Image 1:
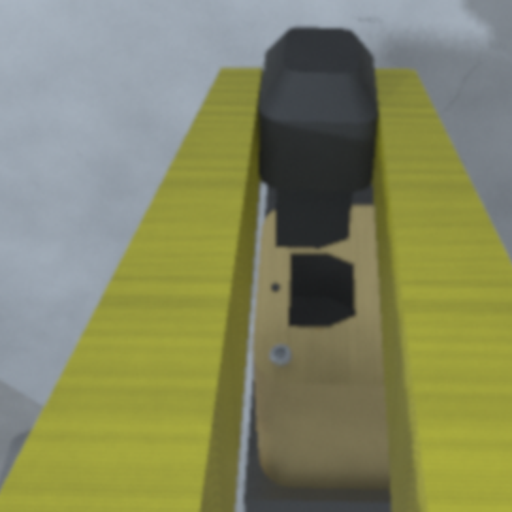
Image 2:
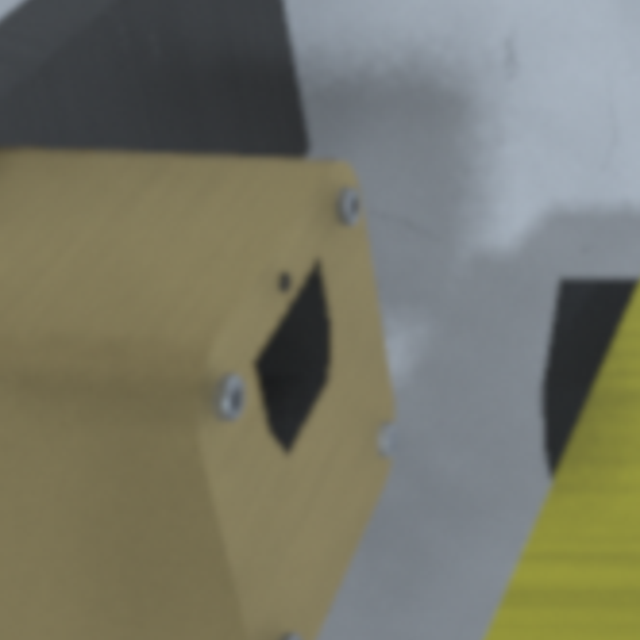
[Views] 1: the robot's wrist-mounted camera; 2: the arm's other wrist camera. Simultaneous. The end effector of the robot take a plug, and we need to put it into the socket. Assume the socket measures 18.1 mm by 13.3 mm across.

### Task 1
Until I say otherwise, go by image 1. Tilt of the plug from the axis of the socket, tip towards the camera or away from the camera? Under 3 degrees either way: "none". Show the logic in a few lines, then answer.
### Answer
Tip at (312, 215)
30 mm back along its center line: (319, 74)
If it were straight, that would be at (313, 85)
The difference has a component of 12.6 px away from the camera
At about 3.92 px/mm, that's 12.6 / 3.92 = 3.2 mm
Its tail end leans asin(3.2 / 30) = 6° that way, so its tip points towards the camera
So: towards

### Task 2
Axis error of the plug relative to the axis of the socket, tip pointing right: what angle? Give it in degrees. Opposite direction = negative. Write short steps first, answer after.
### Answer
Tip at (312, 215)
30 mm back along its center line: (319, 74)
If it were straight, that would be at (313, 85)
The difference has a component of 6.2 px right
At about 6.24 px/mm, that's 6.2 / 6.24 = 1.0 mm
Its tail end leans asin(1.0 / 30) = 2° that way, so its tip points left
So: -2

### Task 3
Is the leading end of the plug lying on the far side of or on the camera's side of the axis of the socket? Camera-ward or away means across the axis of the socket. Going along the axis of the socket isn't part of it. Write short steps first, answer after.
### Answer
Image 1: tip at (312, 215), socket at (322, 288)
Image 2: tip at (553, 385), socket at (298, 362)
Let g be the gap along the axis, d the offset away from image 1's camera, and s the offset to the right in image 1
s ≈ -2.0 mm
In image 1 it looks 12.7 mm out along the axis: 0.61 g + 0.79 d + 0.01 s = 12.7
In image 2 it looks 22.9 mm out along the axis: 0.93 g + 0.28 d + 0.22 s = 22.9
Solving: g = 26.4 mm, d = -4.3 mm
So: camera's side

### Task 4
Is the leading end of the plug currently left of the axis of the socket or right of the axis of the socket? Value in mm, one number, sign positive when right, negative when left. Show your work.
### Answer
Tip at (312, 215), socket at (322, 288)
Gap along the axis ≈ 26.2 mm
Pushed straight in, it lands at (312, 305)
Its miss has a component of 9.9 px left
Scale that way ≈ 5.0 px/mm
Offset = 9.9 / 5.0 = 2.0 mm
So: -2.0
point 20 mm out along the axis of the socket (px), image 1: (323, 221)
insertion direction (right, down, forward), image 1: [0.01, 0.81, 0.59]
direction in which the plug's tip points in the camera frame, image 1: [-0.03, 0.86, 0.50]
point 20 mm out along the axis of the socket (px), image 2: (500, 373)
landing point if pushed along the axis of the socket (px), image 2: (280, 371)
